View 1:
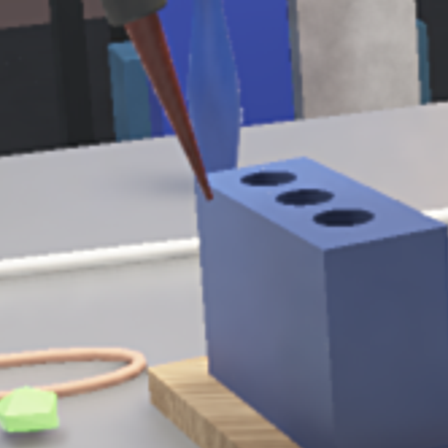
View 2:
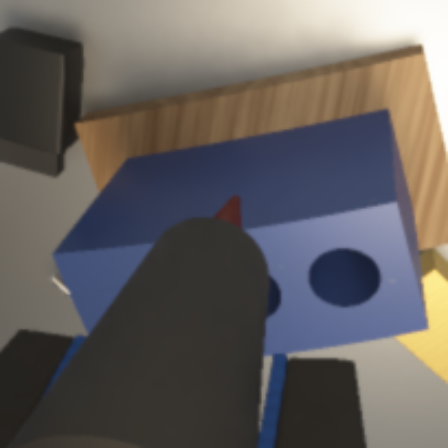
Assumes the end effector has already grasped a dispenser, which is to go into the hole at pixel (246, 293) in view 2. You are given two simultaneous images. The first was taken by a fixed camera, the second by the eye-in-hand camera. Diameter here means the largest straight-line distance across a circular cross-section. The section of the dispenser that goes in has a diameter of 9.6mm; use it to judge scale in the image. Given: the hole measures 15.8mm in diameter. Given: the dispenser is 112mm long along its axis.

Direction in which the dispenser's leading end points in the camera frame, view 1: [0.36, 0.93, 0.09]
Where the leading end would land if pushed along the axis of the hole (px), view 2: (237, 194)
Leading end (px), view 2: (235, 199)

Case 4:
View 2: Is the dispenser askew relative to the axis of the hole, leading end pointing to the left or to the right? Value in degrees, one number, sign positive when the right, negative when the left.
-1

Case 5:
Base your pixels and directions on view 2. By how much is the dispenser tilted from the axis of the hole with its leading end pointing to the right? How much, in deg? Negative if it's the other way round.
-1

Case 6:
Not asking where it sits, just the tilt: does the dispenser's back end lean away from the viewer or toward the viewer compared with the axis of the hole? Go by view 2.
Toward

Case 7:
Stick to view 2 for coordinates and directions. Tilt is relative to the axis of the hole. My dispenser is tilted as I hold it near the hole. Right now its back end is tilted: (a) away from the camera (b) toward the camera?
b
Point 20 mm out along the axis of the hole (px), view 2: (231, 348)
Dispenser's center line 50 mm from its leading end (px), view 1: (142, 23)
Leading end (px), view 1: (210, 199)
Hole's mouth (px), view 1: (304, 197)

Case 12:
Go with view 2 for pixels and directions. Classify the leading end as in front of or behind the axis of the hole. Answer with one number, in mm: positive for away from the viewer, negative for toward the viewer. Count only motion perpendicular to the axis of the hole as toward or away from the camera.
-23.9

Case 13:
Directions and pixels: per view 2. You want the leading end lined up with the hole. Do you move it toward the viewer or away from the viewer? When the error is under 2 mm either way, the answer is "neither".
Away
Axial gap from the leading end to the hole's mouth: 2.3 mm
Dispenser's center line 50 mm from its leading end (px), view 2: (210, 268)
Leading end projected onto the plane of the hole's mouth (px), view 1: (210, 208)

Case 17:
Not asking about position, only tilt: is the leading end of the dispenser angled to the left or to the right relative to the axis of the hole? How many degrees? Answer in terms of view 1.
Right, 17 degrees

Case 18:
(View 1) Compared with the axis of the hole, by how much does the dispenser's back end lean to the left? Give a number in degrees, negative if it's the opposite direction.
17
